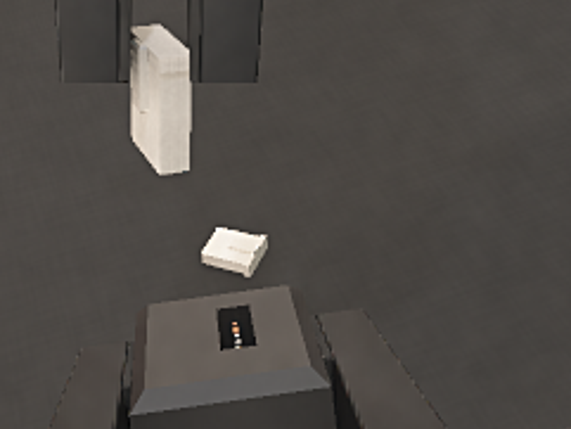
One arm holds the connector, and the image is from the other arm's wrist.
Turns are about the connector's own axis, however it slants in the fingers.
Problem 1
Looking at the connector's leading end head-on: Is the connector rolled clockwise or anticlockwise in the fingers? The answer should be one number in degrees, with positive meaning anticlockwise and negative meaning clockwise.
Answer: -18.4
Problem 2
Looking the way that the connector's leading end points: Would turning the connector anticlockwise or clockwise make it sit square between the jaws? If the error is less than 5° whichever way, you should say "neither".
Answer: clockwise
